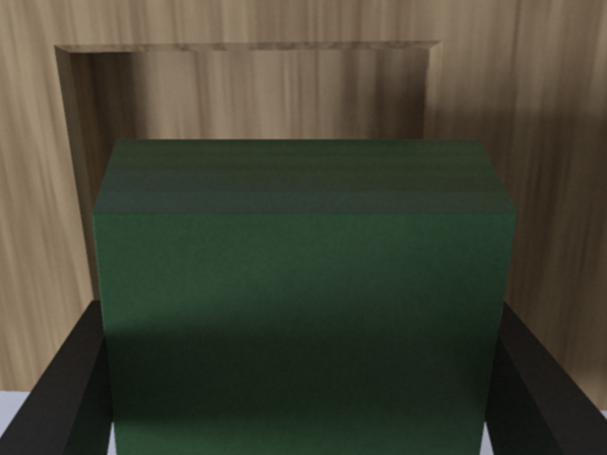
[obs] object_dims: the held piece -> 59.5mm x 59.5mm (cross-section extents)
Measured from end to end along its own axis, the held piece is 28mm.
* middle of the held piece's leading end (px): (294, 295)

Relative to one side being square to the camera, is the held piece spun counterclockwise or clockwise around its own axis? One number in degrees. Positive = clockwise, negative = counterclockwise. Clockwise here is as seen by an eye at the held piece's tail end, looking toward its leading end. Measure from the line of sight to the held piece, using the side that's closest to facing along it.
4.2

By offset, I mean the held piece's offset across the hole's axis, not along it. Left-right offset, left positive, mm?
-10.6 mm

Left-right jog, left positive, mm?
10.6 mm
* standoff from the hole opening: 19.9 mm

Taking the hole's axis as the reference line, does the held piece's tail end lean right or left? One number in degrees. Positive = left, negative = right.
-6.4

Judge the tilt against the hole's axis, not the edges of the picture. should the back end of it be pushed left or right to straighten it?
left

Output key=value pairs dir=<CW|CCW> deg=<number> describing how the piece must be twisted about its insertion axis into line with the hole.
dir=CCW deg=2.6

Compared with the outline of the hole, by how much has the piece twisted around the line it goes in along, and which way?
Clockwise, 2.6°.

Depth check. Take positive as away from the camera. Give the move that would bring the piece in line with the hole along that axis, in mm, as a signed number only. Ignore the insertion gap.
-2.9

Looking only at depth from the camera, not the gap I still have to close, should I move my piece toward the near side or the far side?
Toward the near side.
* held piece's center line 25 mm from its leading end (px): (299, 374)
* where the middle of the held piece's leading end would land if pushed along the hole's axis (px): (302, 244)

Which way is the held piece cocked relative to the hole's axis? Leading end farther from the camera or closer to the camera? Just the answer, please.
farther

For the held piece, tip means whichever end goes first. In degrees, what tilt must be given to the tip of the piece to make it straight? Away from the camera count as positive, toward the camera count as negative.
-1.7°
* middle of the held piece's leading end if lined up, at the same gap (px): (239, 269)
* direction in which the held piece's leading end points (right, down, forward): [0.00, -0.53, 0.85]
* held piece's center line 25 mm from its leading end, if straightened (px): (281, 375)
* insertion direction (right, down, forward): [0.11, -0.54, 0.84]
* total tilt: 6.6°
